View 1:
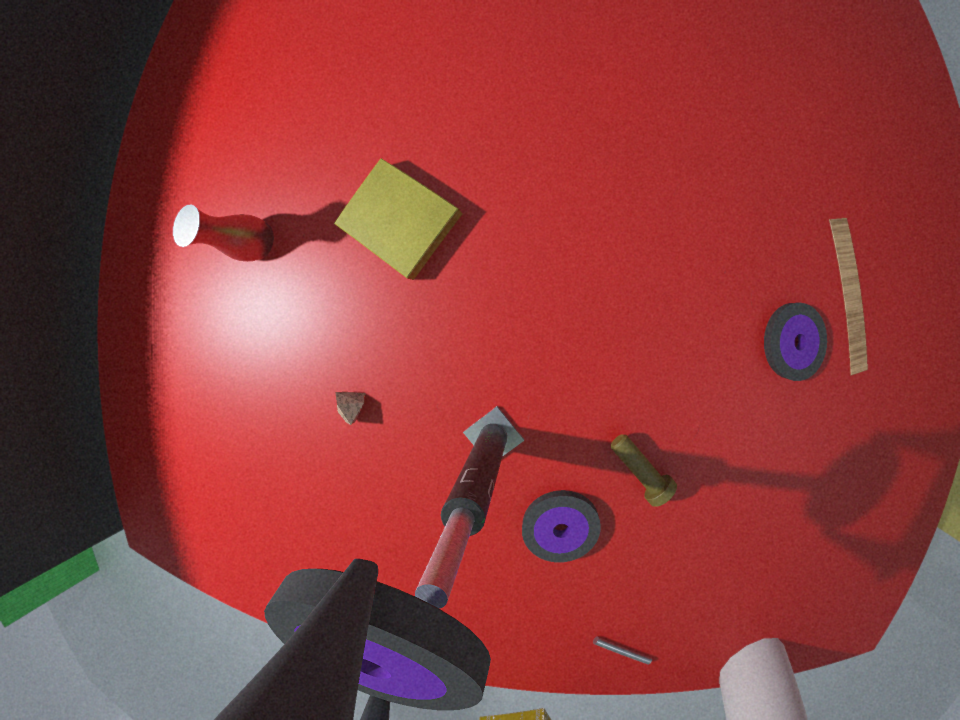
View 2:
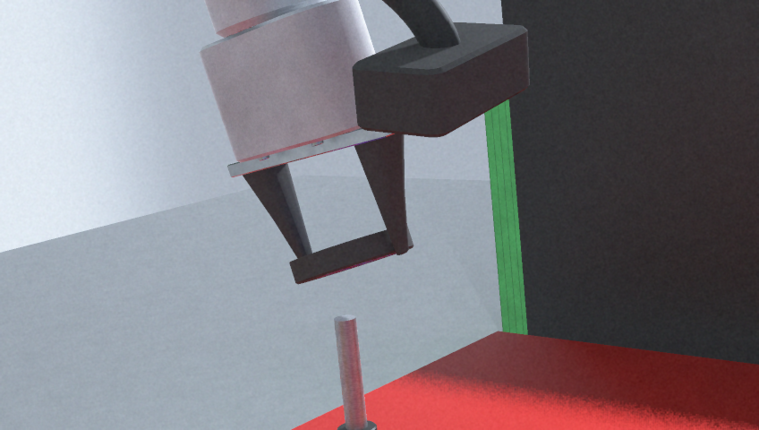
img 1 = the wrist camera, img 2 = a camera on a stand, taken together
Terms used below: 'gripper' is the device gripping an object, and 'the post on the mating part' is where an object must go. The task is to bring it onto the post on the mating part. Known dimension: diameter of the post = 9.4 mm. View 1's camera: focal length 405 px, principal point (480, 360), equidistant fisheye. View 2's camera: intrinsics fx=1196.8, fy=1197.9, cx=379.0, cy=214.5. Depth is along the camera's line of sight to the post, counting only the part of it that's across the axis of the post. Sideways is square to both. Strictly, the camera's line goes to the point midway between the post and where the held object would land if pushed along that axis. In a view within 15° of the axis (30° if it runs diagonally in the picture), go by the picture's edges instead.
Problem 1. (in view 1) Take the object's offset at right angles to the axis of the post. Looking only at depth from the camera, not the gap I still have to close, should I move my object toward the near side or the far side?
Toward the far side.
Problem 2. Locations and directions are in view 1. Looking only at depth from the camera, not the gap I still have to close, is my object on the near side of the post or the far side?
It's on the near side.
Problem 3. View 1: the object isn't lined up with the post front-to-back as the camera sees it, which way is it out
forward, toward the camera
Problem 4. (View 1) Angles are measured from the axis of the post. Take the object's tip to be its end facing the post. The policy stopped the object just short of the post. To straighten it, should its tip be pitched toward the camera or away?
Its tip should be pitched away from the camera.
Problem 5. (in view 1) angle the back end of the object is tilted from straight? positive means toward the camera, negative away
-18°
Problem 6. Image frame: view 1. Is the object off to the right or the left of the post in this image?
The left
